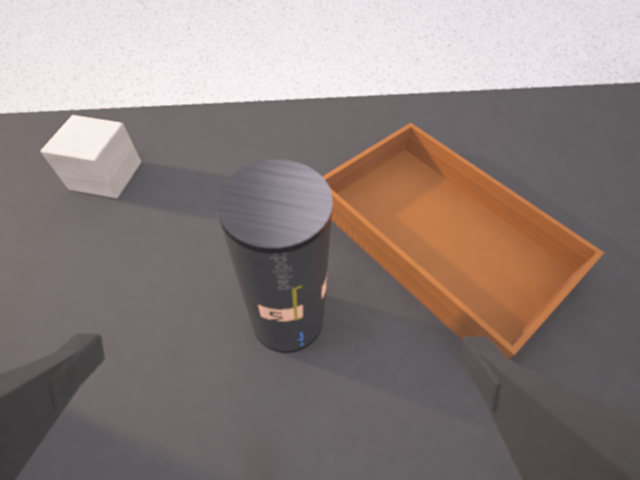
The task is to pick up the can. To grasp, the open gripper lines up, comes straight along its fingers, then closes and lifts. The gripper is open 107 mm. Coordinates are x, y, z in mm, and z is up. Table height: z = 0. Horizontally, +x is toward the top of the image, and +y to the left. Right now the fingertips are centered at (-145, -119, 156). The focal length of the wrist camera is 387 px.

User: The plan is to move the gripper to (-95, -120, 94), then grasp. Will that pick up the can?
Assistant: No.
